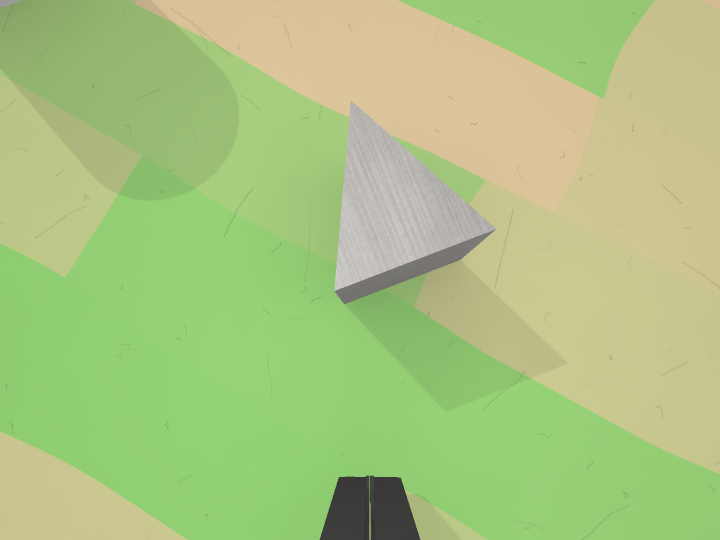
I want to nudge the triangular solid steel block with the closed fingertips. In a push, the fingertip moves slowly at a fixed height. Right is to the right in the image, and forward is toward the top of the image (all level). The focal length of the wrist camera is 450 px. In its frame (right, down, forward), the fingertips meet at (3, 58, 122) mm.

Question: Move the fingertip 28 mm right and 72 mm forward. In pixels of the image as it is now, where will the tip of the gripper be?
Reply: (465, 223)

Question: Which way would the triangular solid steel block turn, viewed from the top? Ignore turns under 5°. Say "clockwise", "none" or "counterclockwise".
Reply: counterclockwise
